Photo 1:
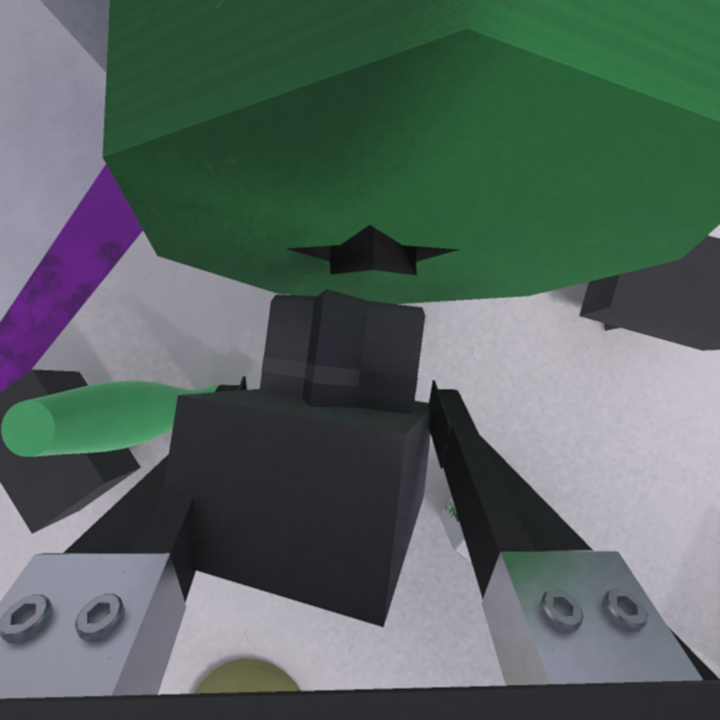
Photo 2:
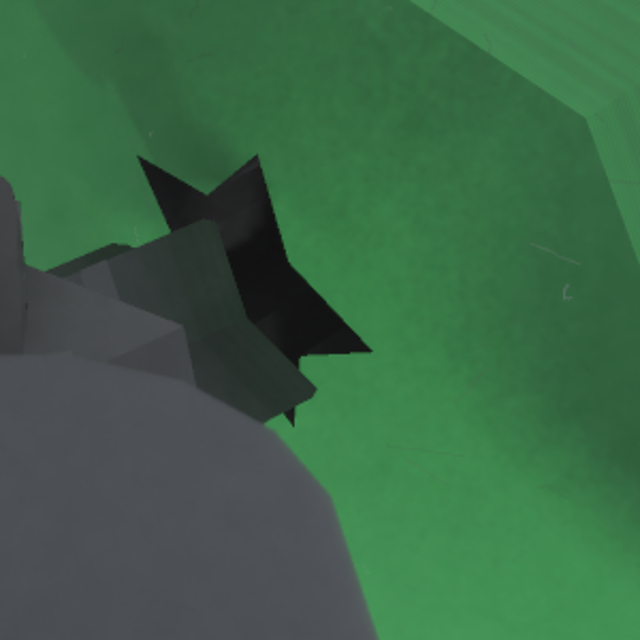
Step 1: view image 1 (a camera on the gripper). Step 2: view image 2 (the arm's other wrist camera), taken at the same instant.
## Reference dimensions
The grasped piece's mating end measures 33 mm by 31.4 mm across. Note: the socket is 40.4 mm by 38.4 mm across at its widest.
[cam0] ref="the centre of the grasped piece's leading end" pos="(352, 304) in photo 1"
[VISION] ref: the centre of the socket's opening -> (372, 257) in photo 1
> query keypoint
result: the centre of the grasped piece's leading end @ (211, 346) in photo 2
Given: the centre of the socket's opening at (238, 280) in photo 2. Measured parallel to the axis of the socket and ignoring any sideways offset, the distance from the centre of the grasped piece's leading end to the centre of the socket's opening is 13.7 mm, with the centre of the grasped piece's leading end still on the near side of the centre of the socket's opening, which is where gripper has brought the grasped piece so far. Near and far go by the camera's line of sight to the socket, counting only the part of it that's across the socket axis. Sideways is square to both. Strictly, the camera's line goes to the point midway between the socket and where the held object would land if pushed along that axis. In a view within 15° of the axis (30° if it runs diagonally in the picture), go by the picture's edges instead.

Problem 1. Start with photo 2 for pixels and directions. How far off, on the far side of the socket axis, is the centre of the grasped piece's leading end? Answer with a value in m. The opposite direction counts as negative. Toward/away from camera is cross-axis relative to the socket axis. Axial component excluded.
-0.0108
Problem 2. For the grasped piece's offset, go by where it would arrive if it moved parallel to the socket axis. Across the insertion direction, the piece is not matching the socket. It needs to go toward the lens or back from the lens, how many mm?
Back from the lens, 10.8 mm.
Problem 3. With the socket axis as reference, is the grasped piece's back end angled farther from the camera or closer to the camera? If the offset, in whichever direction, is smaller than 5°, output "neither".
neither
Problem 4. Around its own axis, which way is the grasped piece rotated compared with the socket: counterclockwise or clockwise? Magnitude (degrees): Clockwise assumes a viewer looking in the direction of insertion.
12° counterclockwise
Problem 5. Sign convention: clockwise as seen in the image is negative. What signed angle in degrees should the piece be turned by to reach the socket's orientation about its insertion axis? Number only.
-12
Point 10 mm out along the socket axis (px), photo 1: (371, 298)
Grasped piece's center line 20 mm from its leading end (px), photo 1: (340, 396)
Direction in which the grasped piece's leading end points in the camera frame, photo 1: [0.13, -0.99, 0.00]
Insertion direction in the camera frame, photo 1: [0.02, -1.00, 0.04]
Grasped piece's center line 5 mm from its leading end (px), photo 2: (175, 363)
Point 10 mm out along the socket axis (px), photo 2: (176, 318)
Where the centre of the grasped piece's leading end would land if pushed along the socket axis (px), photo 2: (302, 289)
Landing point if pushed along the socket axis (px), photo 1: (353, 242)
